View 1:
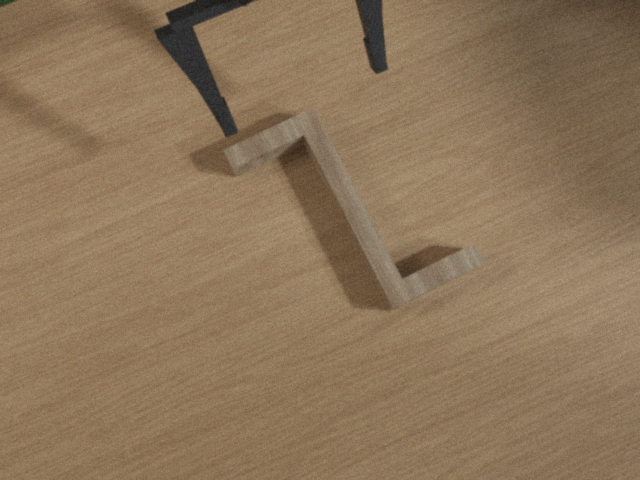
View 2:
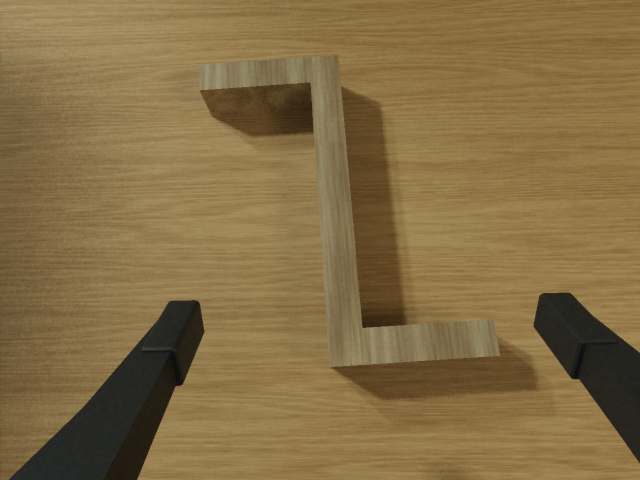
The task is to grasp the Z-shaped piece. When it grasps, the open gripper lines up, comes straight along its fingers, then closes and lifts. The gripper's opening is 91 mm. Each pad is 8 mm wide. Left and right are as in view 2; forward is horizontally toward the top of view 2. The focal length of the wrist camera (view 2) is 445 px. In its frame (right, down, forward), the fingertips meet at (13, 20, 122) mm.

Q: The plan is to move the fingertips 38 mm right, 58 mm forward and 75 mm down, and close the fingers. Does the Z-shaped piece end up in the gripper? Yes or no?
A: No
